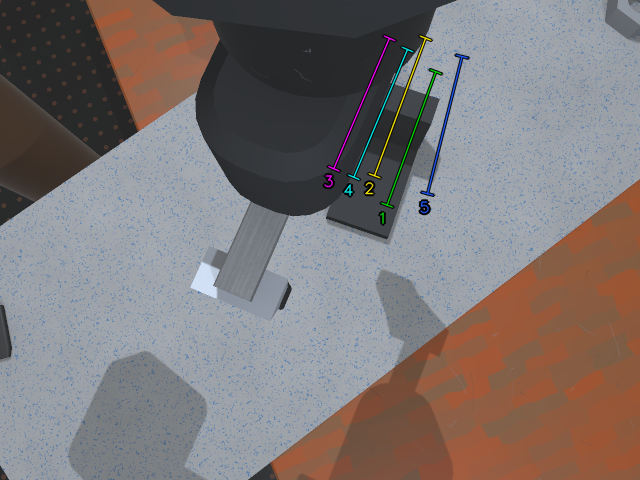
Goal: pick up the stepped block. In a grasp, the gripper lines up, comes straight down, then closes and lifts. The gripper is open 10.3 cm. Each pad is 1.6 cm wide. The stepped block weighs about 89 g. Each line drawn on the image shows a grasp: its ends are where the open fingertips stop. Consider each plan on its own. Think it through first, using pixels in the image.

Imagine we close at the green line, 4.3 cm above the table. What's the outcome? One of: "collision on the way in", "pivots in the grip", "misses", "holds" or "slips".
Open fingertips: (387, 205) and (435, 71)
Way in: clear.
The fingers overlap it by 2.6 cm from their tips.
Width at the pads: 1.8 cm
Once gripped, the pads press on it head-on.
Weight: about 89 g
Center of mass: (385, 145), 2.3 cm horizontally from the middle of where it's gripped
The pads can hold that.
Answer: holds

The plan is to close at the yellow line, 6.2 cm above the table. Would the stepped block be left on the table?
Open fingertips: (374, 175) and (425, 38)
Way in: clear.
The fingers overlap it by 0.7 cm from their tips.
Width at the pads: 1.7 cm
Once gripped, the pads press on it head-on.
Weight: about 89 g
Center of mass: (385, 145), 1.7 cm horizontally from the middle of where it's gripped
The pads can hold that.
Answer: No
